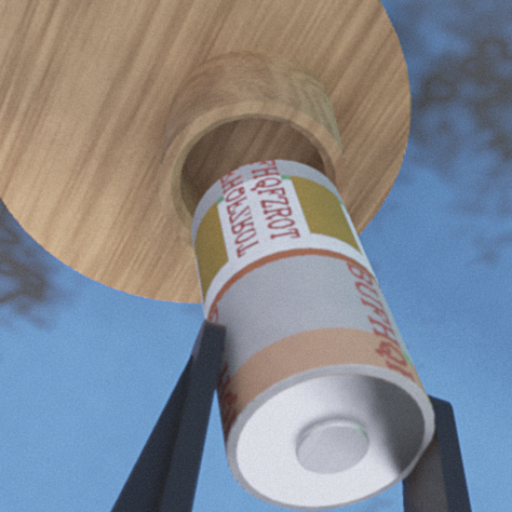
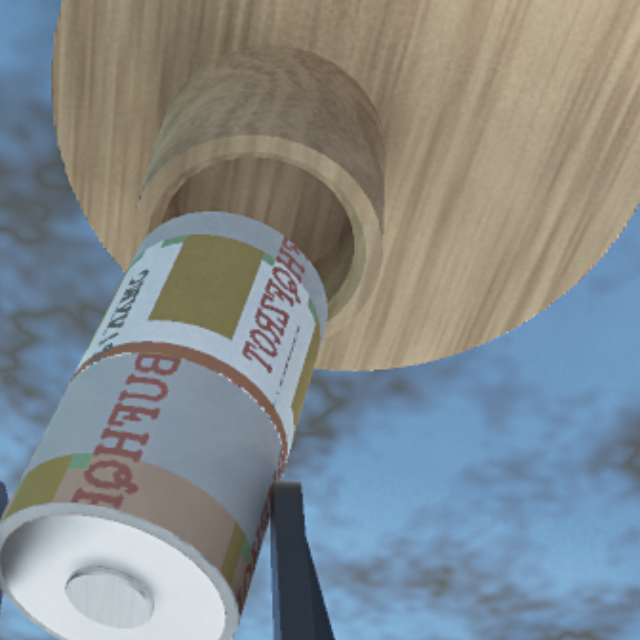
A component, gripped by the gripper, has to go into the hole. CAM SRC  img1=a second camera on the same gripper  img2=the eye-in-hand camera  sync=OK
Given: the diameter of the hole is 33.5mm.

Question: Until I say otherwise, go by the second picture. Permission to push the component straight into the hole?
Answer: Not yet. Swing the component's rear end 7° to the right, pivoting on its tip. Shift the component 3.2 mm to the right. Then guide it straight in.
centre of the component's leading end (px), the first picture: (268,226)
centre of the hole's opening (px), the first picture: (253,189)
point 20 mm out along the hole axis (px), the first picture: (255,237)
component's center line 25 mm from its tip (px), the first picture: (289,299)
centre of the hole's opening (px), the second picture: (255,254)
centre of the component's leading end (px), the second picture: (227,300)
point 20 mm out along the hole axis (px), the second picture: (243,327)
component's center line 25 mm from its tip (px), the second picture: (186,403)
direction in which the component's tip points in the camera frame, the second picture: [0.24, -0.75, 0.61]
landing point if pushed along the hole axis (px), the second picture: (237,251)
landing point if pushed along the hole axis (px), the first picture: (266,193)
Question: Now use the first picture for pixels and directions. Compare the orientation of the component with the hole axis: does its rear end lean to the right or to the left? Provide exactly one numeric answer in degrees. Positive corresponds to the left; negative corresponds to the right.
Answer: -7
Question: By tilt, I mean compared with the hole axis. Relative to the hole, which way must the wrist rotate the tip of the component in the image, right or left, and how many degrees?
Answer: Right, 7 degrees
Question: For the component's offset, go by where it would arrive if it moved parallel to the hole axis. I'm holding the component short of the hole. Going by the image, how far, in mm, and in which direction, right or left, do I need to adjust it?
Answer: 2.8 mm, left
